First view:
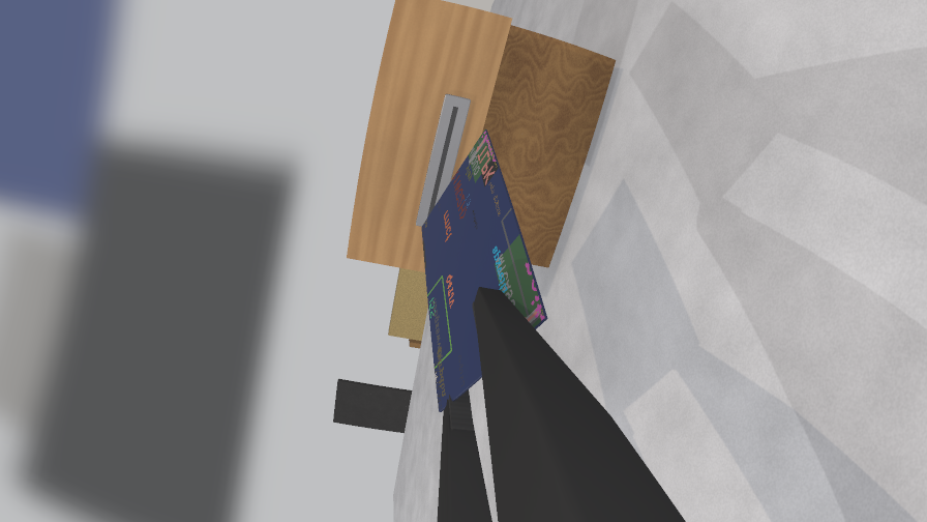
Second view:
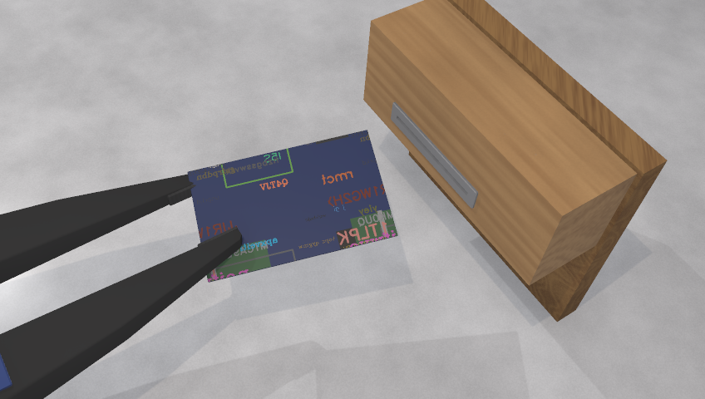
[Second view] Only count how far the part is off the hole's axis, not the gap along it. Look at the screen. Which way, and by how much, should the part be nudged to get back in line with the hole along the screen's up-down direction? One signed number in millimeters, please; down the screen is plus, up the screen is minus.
-1.7 mm
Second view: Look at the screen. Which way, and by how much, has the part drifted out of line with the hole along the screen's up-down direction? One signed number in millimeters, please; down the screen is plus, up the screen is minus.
+1.7 mm
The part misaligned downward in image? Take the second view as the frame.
Yes
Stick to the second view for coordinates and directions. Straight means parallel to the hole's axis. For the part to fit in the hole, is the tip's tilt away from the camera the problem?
No
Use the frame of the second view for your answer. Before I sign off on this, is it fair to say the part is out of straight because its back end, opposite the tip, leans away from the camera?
Yes
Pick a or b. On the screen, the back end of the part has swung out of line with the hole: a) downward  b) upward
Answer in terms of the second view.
b
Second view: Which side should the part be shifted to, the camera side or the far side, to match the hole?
The camera side, 2.6 mm.
